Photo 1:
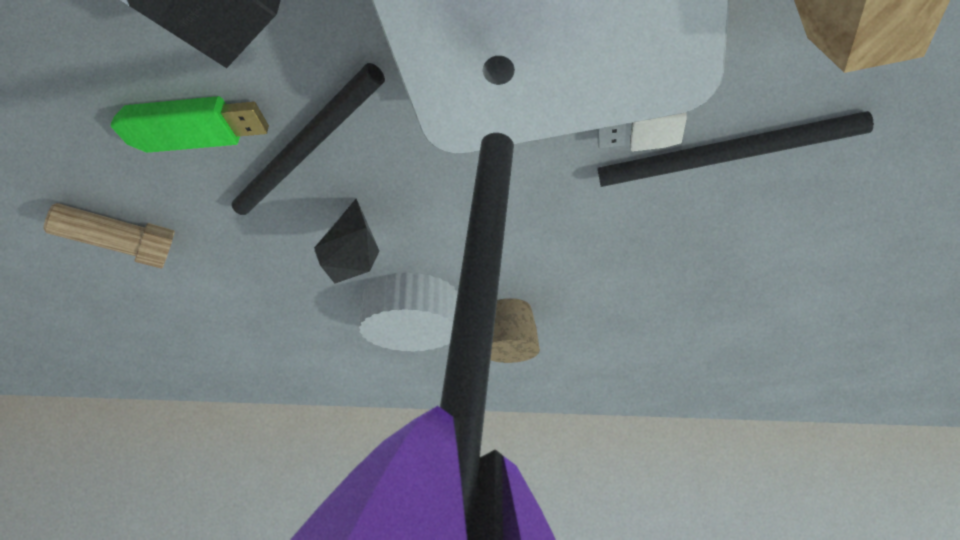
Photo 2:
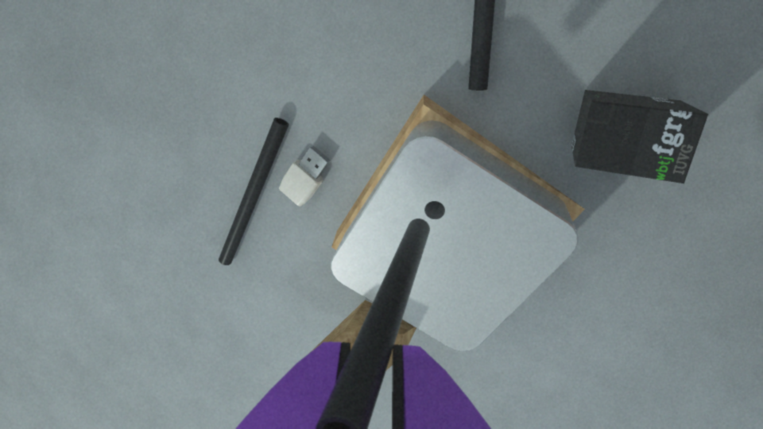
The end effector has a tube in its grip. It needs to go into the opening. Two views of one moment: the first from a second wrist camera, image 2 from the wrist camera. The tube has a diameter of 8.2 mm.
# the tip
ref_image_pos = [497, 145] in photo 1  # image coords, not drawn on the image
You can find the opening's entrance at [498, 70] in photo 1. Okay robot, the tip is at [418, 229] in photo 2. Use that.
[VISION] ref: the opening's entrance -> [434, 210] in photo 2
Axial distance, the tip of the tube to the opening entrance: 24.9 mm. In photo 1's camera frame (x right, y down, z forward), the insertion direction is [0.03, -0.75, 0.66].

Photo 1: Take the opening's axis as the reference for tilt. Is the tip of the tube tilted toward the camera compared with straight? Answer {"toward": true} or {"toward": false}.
{"toward": true}

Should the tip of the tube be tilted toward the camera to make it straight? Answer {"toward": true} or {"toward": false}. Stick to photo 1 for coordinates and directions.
{"toward": false}

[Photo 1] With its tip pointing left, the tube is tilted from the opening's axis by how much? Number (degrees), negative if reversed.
-5

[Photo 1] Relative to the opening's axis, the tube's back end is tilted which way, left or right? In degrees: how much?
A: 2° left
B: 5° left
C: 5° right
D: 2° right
B

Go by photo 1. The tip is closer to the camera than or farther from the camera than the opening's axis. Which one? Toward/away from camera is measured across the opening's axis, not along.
Farther
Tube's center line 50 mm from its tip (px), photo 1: [473, 322]
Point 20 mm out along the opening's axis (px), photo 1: [498, 113]
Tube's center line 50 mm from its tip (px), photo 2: [394, 292]
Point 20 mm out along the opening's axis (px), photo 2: [430, 233]
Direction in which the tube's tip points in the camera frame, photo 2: [0.21, -0.31, 0.93]
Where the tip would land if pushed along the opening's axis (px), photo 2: [425, 200]
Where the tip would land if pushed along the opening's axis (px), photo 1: [498, 89]
